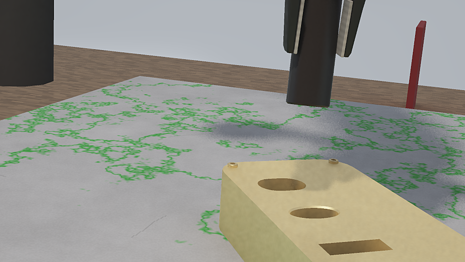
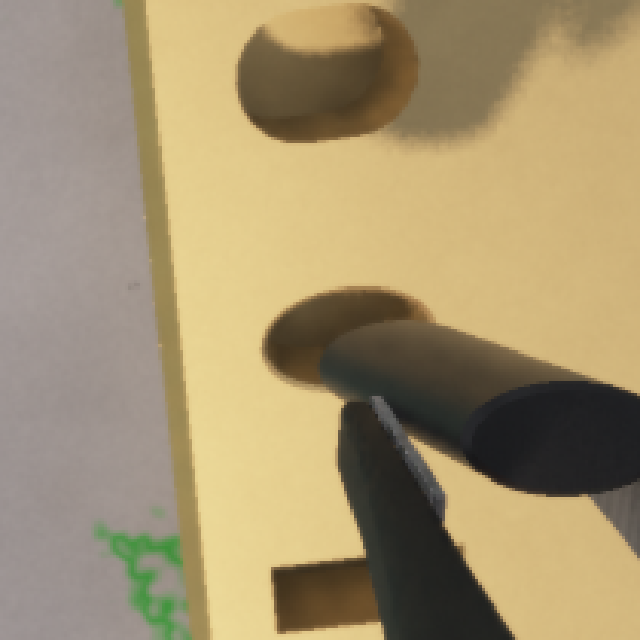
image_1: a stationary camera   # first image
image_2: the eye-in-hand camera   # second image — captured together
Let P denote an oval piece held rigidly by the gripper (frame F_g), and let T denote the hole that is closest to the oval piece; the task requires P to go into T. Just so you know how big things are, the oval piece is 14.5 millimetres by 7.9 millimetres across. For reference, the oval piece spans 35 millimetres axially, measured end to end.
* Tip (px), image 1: [307, 105]
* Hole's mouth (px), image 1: [314, 211]
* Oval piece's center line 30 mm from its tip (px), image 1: [318, 11]
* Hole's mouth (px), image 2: [349, 340]
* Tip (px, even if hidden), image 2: [401, 366]
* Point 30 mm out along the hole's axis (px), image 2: [424, 436]
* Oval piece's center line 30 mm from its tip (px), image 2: [540, 427]
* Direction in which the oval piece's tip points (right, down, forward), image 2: [-0.04, -0.10, 0.99]
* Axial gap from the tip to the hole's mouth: 33.3 mm
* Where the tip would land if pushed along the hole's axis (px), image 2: [320, 269]
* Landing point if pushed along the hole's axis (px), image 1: [298, 203]
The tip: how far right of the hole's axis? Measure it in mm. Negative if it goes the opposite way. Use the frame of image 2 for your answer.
-3.3
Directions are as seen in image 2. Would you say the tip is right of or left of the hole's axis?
Left
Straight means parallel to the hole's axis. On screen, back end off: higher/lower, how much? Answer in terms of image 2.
Higher, 9°
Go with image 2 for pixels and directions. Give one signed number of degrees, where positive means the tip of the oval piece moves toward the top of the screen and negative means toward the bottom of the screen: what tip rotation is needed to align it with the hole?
9
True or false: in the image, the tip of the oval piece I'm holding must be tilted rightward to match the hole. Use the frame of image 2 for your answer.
True
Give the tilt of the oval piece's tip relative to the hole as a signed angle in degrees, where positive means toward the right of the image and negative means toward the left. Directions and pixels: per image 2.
-4°
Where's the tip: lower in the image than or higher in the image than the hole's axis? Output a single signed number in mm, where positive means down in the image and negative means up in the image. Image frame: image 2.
-7.3
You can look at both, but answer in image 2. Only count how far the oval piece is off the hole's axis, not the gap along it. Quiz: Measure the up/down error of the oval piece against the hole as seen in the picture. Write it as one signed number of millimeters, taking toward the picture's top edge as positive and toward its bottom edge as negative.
+7.3 mm
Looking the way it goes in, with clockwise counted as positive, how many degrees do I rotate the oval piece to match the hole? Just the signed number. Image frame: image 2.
-8
